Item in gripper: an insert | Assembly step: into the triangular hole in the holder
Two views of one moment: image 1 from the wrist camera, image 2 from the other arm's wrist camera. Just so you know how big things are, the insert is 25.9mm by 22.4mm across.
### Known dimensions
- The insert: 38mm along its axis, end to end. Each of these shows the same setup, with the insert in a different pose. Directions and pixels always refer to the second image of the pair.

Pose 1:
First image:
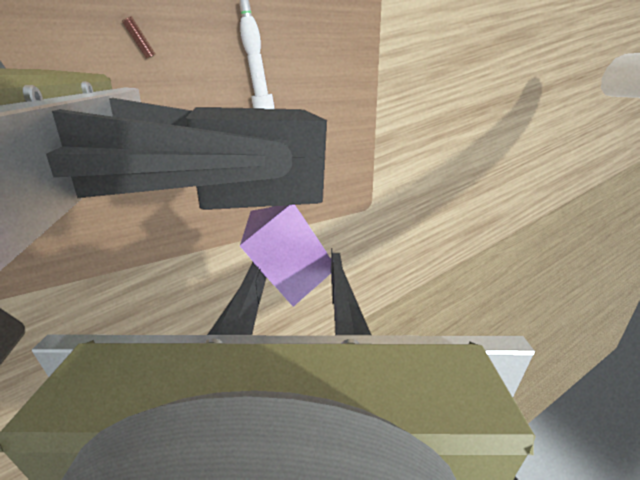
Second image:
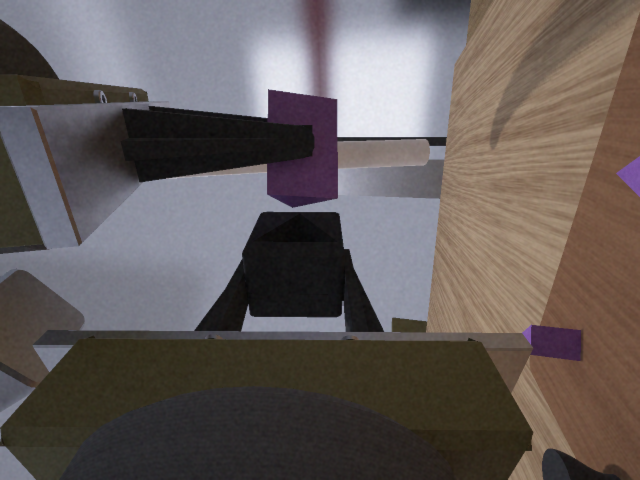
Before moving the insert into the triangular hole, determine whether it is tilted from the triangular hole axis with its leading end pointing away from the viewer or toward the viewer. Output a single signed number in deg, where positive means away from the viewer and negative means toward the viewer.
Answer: -32
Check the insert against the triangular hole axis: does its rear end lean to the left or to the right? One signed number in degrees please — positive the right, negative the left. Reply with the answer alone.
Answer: +2
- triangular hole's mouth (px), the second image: (296, 231)
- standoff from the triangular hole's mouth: 12.8 mm

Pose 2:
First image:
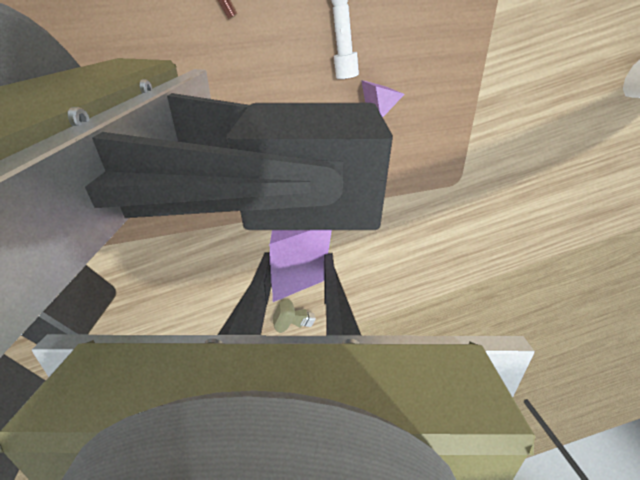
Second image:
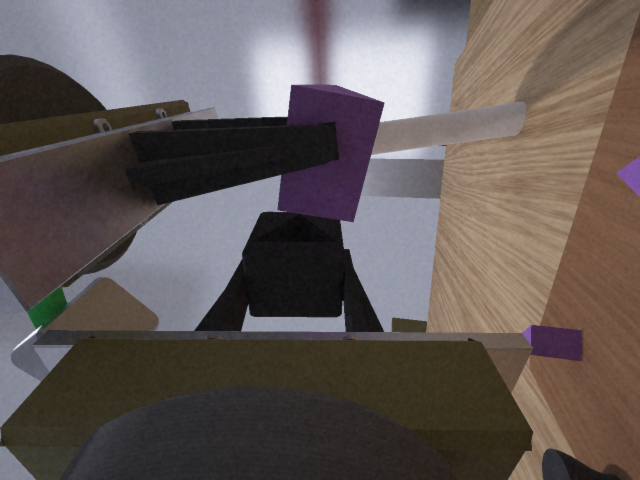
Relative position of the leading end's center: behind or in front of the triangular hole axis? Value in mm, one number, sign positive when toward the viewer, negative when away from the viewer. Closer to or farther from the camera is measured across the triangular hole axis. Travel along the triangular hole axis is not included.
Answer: +8.2
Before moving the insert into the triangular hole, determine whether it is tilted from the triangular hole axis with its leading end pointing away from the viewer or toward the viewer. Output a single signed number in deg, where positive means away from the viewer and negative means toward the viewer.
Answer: +5
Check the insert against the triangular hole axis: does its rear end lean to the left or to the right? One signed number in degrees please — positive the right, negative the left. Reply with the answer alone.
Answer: +9
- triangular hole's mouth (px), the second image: (296, 231)
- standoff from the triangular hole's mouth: 13.5 mm
